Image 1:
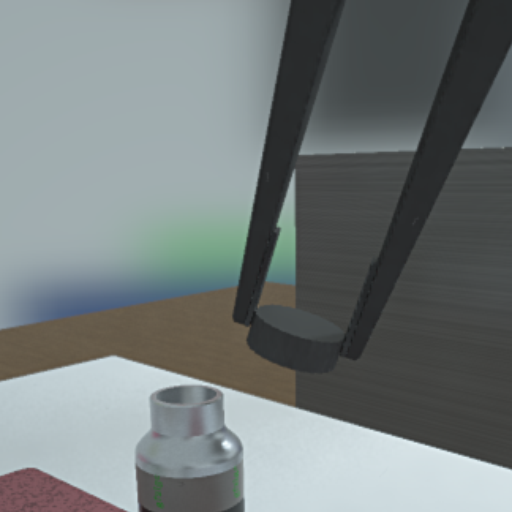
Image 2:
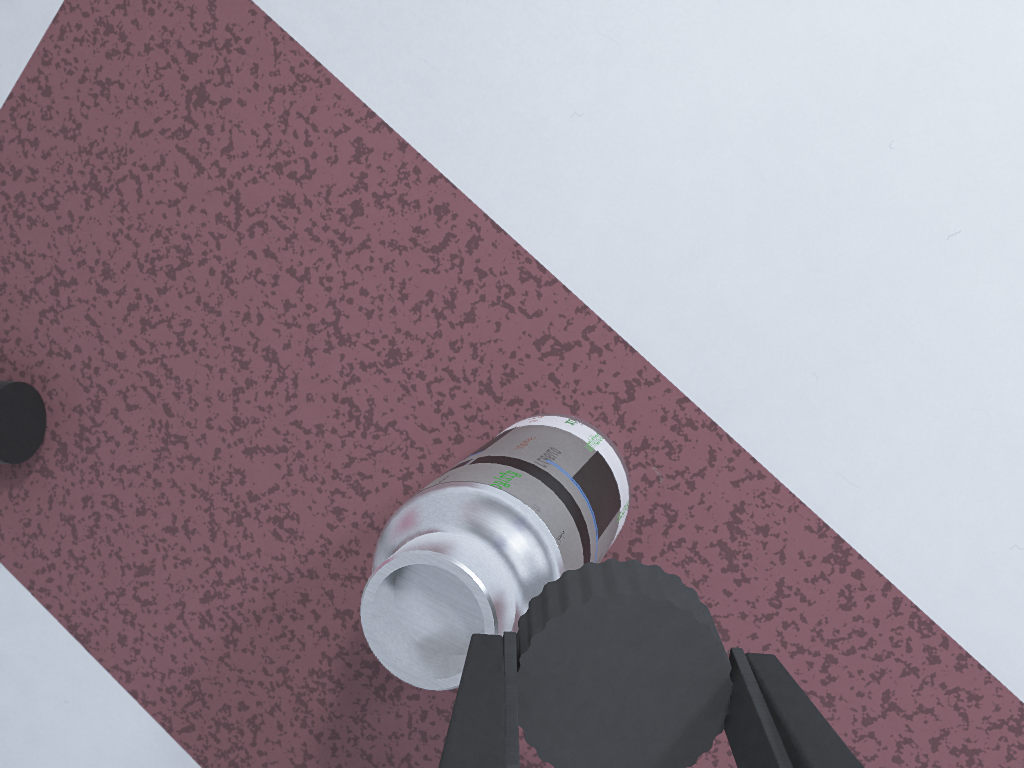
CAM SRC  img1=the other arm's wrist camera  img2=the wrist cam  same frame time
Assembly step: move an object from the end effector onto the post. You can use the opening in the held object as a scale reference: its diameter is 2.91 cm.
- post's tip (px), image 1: x=186, y=394
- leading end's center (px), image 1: x=290, y=353
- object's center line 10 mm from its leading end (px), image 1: x=298, y=328
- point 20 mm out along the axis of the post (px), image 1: x=183, y=343
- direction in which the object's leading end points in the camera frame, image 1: [-0.25, 0.88, 0.40]
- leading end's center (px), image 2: x=615, y=653
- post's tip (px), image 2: x=426, y=622
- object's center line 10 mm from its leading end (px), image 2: x=621, y=685
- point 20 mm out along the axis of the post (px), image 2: x=385, y=665
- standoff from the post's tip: 14.6 mm
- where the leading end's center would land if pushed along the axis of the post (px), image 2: x=631, y=620
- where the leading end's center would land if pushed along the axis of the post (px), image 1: x=290, y=390
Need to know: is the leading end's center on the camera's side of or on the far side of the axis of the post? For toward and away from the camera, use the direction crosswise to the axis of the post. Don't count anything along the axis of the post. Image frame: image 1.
far side
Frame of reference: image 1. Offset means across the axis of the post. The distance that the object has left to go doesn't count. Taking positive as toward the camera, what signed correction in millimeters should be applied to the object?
+2.2 mm
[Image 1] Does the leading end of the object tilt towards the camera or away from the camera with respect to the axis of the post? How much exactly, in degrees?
away, 7°
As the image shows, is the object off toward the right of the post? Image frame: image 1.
Yes
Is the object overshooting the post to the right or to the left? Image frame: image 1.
right
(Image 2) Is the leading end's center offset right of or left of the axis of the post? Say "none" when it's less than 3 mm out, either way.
right
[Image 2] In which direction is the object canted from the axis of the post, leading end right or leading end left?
left
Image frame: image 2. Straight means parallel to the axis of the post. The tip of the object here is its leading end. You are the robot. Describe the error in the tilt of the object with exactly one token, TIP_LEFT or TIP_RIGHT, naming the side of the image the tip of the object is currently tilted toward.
TIP_LEFT
